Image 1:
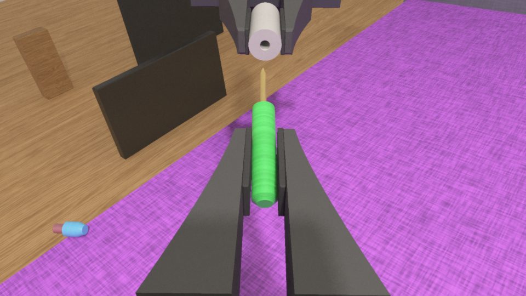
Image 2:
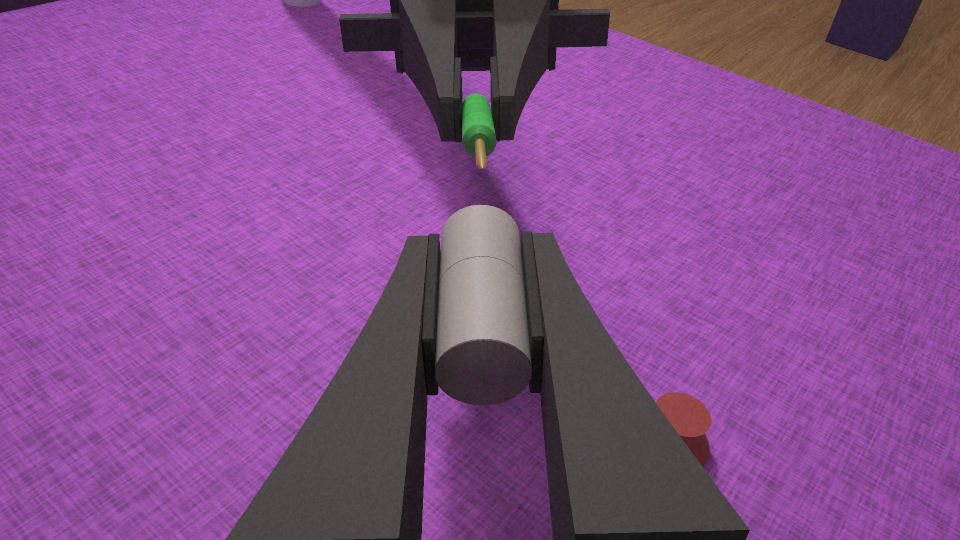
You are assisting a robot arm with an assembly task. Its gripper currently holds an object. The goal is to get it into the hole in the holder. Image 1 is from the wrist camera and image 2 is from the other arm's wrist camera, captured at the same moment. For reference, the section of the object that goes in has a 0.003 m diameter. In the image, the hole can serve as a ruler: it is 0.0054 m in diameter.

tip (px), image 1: (262, 68)
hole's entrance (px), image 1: (265, 45)
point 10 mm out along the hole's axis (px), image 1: (264, 53)
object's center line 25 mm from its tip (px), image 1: (263, 105)
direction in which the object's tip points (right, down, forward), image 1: [-0.01, -0.80, 0.60]
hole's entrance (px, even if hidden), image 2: (480, 237)
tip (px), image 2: (482, 168)
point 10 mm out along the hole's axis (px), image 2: (479, 212)
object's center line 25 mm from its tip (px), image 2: (479, 143)
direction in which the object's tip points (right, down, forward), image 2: [0.03, 0.43, -0.90]
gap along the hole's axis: 29 mm
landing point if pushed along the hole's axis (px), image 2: (484, 233)
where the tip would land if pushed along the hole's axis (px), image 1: (263, 43)

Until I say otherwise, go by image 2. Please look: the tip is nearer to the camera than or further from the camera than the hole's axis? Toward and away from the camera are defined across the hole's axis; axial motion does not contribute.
nearer

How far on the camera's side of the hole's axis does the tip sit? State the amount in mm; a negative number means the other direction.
+1

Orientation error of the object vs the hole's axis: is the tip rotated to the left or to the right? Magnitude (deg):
1.2° right

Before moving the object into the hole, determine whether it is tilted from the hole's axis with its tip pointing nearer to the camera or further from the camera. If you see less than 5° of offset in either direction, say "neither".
nearer

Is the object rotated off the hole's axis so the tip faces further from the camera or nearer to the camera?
nearer

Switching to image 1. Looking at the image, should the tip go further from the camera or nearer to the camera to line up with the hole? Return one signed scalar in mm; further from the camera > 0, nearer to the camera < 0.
+1

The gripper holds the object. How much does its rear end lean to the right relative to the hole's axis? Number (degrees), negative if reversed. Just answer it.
+1.3
